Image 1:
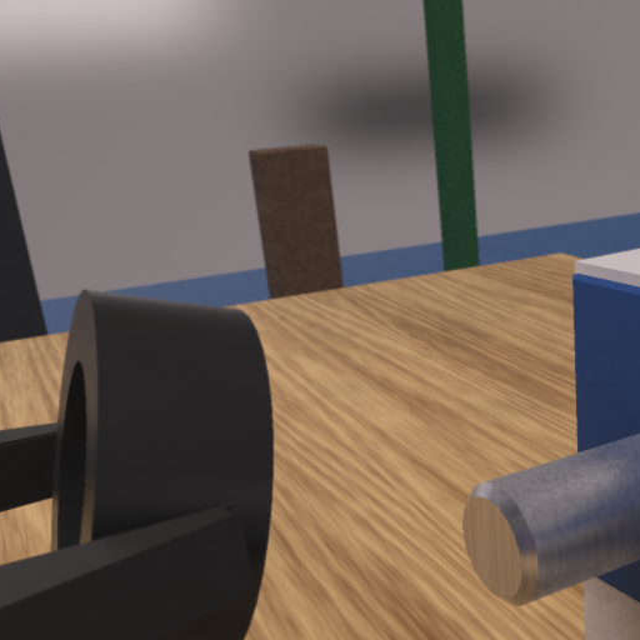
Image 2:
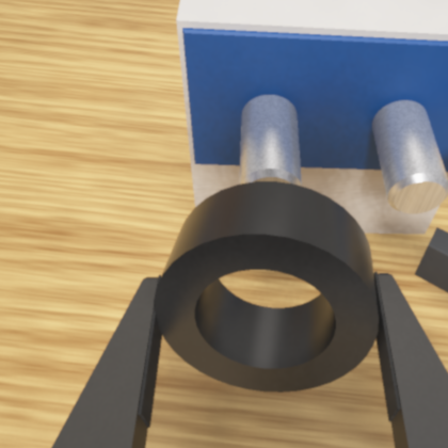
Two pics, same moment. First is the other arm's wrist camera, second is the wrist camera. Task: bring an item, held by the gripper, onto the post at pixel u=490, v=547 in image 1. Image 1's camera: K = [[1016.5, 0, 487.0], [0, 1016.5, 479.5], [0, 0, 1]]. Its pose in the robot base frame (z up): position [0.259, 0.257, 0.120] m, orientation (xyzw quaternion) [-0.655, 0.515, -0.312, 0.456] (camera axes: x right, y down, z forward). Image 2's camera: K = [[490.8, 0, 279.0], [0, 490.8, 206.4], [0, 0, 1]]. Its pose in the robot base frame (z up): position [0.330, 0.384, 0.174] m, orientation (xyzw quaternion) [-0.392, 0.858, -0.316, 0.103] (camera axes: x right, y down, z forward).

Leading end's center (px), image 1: (223, 487)
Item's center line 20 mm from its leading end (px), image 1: (74, 480)
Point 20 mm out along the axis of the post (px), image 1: (388, 583)
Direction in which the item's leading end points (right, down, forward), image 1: [0.88, 0.05, 0.47]
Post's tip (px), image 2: (270, 194)
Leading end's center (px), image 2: (273, 263)
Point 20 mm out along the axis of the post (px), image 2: (271, 240)
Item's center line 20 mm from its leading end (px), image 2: (264, 321)
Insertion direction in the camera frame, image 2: [-0.02, -0.78, 0.62]
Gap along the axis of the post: 43.6 mm
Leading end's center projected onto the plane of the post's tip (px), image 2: (270, 146)
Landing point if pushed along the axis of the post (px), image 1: (478, 417)

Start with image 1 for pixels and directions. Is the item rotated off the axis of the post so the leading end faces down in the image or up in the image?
Down

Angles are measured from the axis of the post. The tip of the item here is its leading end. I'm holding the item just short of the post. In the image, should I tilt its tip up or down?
Up

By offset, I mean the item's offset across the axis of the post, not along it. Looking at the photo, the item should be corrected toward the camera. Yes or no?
No

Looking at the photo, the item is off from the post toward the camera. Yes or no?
Yes
